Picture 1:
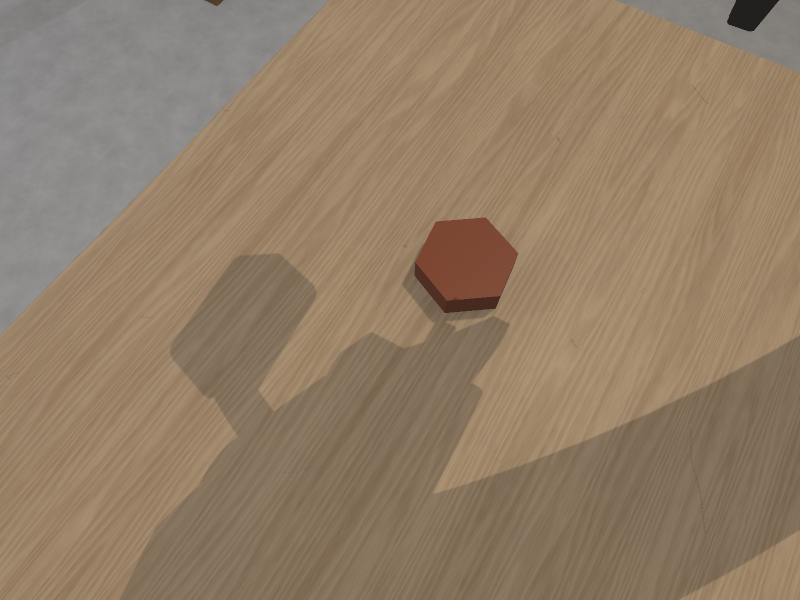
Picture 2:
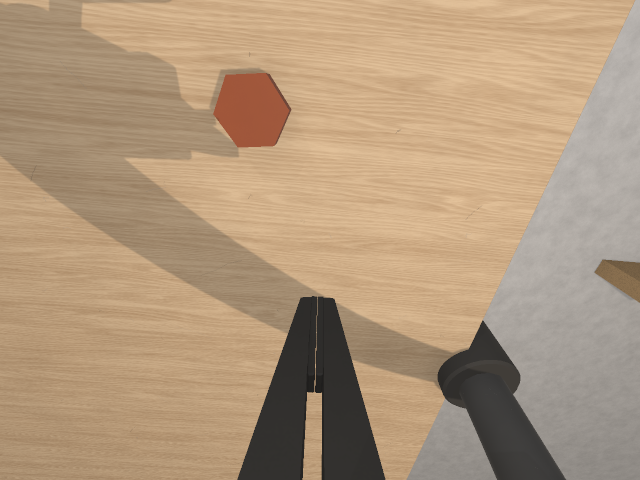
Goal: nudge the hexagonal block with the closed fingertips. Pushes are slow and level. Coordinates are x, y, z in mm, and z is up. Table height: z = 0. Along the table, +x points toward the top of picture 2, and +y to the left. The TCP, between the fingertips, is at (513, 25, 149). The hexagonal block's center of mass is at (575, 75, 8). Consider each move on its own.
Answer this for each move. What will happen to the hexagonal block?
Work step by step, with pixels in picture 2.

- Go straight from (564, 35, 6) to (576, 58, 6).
Center of mass: (253, 111)
Path: (307, 127) to (276, 110)
Looking along the push, its line passes 9 mm right of the center of mass.
Pushing on the right turns it counterclockwise.
Answer: It slides, and turns counterclockwise by about 15° (seen from above).

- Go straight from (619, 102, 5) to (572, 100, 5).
Center of mass: (253, 111)
Path: (206, 39) to (220, 115)
Looking along the push, its line passes 26 mm right of the center of mass.
Pushing on the right turns it counterclockwise.
Answer: It slides, and turns counterclockwise by about 20° (seen from above).
